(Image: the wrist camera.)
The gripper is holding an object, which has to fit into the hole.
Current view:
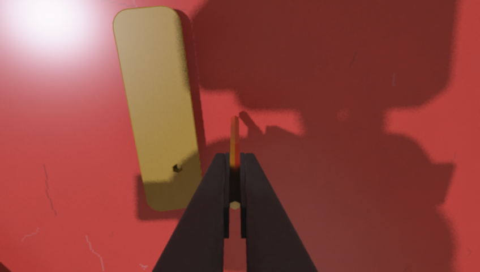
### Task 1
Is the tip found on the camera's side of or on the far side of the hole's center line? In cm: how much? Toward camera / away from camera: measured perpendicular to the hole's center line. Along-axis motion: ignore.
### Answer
1.48 cm to the camera's side

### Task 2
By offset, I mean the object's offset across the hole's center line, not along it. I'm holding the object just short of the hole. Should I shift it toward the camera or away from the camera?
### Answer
I should shift it away from the camera.

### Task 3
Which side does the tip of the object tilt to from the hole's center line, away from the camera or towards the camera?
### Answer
Towards

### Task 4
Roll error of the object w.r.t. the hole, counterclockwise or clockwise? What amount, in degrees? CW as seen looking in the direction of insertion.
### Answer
Can't tell exactly from this view: somewhere between 28° clockwise and 1° counterclockwise. I'd look again from closer, or from another side.

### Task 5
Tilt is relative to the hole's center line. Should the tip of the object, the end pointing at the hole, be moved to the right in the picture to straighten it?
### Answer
No

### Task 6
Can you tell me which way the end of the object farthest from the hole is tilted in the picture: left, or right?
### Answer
Left

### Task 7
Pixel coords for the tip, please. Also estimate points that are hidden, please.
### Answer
(234, 119)

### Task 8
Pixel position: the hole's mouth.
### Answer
(177, 168)

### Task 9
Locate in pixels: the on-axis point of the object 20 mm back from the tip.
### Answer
(234, 154)

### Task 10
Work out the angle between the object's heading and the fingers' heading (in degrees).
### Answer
0

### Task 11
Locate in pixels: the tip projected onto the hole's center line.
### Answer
(177, 170)

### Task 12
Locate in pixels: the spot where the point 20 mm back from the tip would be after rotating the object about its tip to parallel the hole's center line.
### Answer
(244, 136)

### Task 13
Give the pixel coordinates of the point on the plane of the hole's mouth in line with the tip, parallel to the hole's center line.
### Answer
(234, 117)

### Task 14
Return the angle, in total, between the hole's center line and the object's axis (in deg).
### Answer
17
